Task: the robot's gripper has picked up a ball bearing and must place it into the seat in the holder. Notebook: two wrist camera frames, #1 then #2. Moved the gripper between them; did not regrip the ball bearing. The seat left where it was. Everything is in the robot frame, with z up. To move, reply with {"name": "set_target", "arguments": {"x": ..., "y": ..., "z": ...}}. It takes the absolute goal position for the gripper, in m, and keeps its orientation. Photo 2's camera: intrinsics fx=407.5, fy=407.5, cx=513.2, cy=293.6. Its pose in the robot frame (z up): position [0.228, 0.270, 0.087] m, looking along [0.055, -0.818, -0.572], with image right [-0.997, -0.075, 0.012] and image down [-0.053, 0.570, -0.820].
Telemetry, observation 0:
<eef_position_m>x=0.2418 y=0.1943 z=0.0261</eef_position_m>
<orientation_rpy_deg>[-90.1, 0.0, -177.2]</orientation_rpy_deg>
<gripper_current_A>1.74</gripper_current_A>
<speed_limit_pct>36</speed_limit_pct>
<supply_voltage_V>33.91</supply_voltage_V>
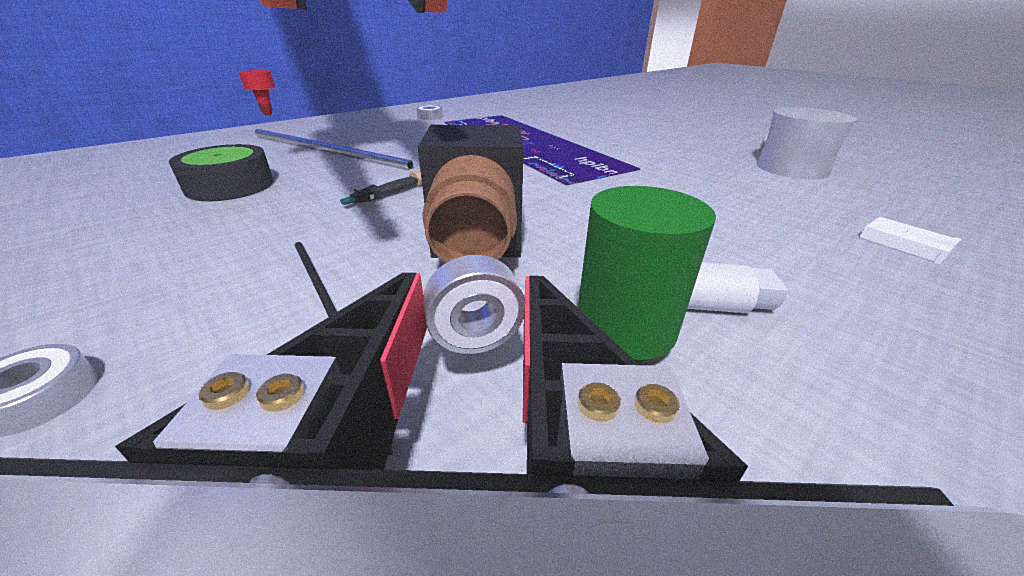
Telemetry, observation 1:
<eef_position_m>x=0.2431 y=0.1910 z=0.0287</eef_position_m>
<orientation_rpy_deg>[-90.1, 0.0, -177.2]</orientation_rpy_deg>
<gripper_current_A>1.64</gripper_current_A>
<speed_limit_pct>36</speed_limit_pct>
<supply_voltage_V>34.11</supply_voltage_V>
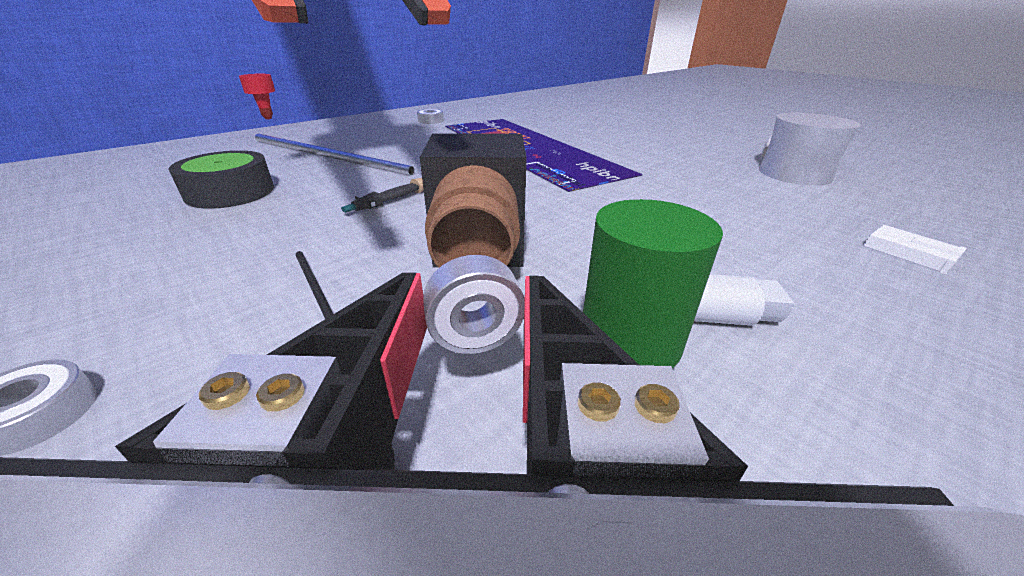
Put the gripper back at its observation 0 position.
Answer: {"name": "set_target", "arguments": {"x": 0.2418, "y": 0.1943, "z": 0.0261}}
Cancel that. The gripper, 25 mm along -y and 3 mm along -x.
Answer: {"name": "set_target", "arguments": {"x": 0.2401, "y": 0.1660, "z": 0.0287}}
